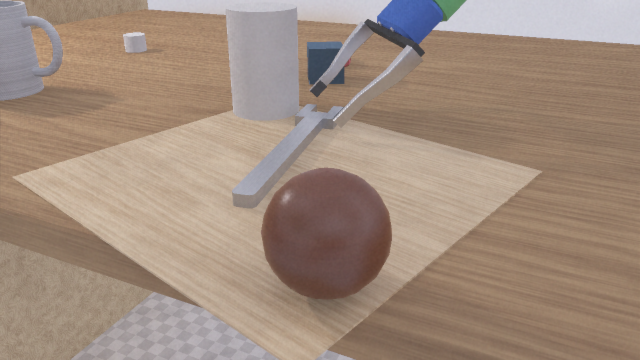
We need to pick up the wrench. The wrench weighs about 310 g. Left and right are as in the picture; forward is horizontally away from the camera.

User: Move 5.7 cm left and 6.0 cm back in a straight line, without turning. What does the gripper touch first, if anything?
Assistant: The cylinder
